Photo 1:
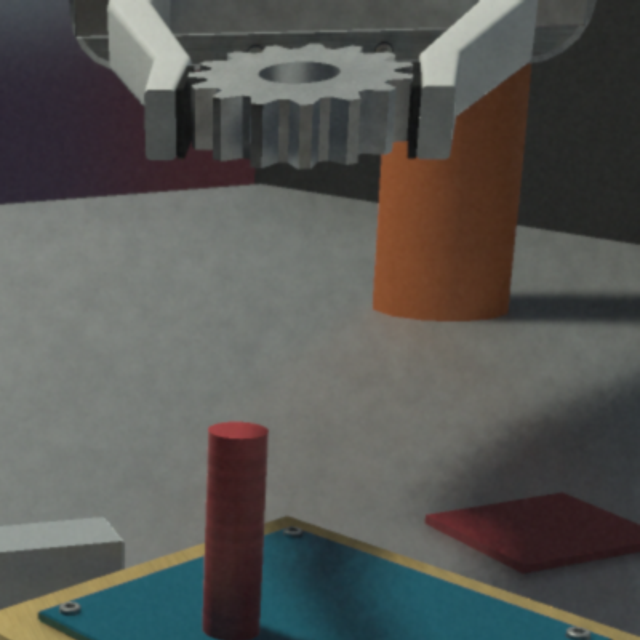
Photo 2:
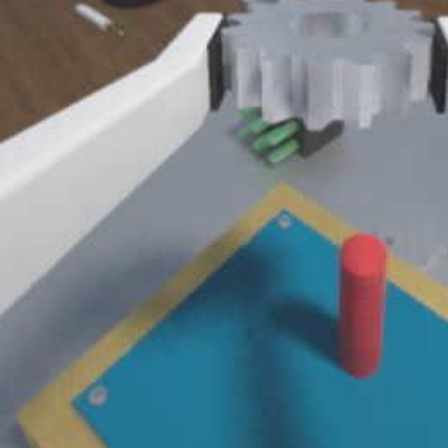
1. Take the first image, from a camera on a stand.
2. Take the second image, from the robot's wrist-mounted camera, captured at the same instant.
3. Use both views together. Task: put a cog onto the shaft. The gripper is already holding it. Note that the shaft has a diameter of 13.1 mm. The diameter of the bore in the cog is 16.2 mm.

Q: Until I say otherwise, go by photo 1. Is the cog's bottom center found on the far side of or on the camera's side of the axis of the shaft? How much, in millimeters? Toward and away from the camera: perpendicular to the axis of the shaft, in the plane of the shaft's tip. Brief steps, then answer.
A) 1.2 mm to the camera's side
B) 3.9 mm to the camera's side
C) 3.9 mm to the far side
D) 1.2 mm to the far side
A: Photo 1: bottom at (297, 133), shaft at (238, 430)
Photo 2: bottom at (328, 78), shaft at (363, 253)
Let g be the gap along the axis, d the offset away from photo 1's camera, and s the offset to the right in photo 1
s ≈ 9.7 mm
In photo 1 it looks 61.4 mm out along the axis: 0.96 g + 0.28 d = 61.4
In photo 2 it looks 34.3 mm out along the axis: 0.61 g - 0.79 d - 0.1 s = 34.3
Solving: g = 62.8 mm, d = 3.9 mm
Answer: C
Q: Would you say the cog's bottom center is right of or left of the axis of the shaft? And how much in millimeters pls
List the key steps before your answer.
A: Bottom at (297, 133), shaft at (238, 430)
Gap along the axis ≈ 62.9 mm
Pushed straight on, it lands at (283, 426)
Its miss has a component of 44.8 px right
Scale that way ≈ 4.62 px/mm
Offset = 44.8 / 4.62 = 9.7 mm
Answer: 9.7 mm right
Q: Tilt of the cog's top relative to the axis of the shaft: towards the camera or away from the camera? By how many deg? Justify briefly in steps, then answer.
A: If it were straight, the cog would be seen about 86° from end-on
It's seen about 73° from end-on
Its top leans 86 - 73 = 13° towards the camera, so its bottom points away from the camera
Answer: 13° towards
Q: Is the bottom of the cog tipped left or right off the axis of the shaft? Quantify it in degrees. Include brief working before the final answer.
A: Bottom at (297, 133)
10 mm back along its center line: (298, 84)
If it were straight, that would be at (299, 82)
The difference has a component of 1.1 px left
At about 5.04 px/mm, that's 1.1 / 5.04 = 0.2 mm
Its top leans asin(0.2 / 10) = 1° that way, so its bottom points right
Answer: 1° right
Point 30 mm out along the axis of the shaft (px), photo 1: (243, 294)
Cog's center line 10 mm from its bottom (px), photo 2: (328, 35)
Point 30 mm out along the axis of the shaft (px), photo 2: (366, 173)
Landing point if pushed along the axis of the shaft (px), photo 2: (328, 268)
